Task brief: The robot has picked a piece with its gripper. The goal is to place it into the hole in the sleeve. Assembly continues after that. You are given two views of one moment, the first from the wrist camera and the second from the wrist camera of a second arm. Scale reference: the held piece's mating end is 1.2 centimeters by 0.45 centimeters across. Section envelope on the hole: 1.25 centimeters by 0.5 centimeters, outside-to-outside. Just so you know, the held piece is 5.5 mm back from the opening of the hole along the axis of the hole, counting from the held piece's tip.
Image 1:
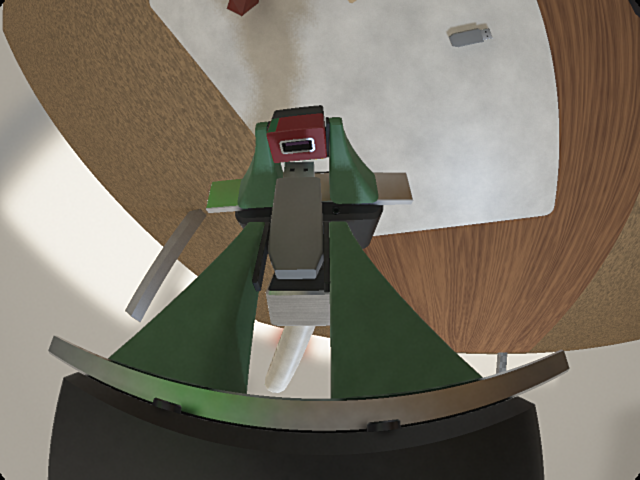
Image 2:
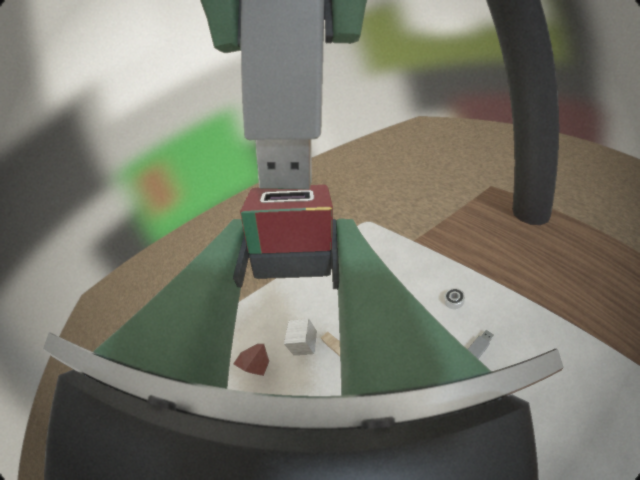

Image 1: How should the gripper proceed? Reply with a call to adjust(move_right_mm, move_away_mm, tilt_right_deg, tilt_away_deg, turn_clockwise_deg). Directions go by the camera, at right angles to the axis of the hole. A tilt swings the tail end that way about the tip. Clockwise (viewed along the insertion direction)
adjust(-1.8, -6.0, -1, 0, -6)
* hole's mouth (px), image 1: (297, 146)
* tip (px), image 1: (299, 165)
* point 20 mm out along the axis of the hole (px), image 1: (293, 176)
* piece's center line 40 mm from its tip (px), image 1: (296, 246)
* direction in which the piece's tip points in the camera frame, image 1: [-0.03, -0.81, 0.58]
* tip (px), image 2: (285, 185)
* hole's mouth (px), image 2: (287, 196)
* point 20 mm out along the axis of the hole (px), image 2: (282, 122)
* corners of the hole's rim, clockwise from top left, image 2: (265, 193), (309, 191), (310, 199), (263, 201)
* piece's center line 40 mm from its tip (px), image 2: (283, 14)
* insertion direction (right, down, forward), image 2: [0.01, 0.83, 0.56]
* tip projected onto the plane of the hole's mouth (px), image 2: (287, 206)
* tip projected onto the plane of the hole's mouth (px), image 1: (300, 158)
